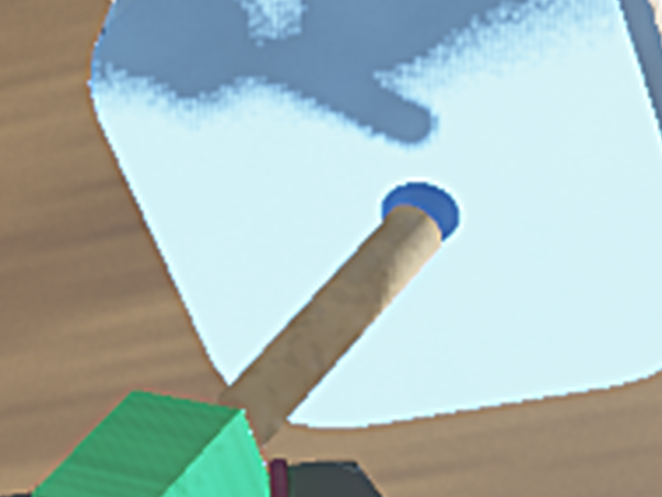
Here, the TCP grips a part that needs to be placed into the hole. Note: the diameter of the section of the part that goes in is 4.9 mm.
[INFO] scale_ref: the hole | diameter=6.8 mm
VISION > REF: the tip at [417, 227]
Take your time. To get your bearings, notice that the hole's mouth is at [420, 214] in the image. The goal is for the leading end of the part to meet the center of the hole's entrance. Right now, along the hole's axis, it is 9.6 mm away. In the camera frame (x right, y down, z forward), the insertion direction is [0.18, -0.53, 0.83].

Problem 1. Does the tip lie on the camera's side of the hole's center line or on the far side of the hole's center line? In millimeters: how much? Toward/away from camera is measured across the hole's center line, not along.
6.0 mm to the camera's side
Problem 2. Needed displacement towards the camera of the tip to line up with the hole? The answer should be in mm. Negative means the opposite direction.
-6.0
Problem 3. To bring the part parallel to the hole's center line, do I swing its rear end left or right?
Right
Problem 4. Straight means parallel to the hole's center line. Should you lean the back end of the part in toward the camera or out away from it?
toward
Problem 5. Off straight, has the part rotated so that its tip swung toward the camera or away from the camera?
Toward the camera
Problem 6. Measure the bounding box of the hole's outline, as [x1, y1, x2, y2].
[379, 181, 460, 245]
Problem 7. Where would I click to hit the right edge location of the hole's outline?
[460, 220]
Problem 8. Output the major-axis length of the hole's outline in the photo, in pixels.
81
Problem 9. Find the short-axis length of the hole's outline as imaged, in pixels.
64
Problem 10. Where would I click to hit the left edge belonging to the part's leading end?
[391, 214]
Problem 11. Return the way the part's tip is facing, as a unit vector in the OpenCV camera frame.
[0.59, -0.51, 0.63]
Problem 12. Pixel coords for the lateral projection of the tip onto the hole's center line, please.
[409, 286]
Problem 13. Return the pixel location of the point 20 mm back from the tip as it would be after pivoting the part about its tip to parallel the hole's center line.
[392, 399]
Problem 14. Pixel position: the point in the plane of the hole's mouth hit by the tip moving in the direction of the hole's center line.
[427, 156]
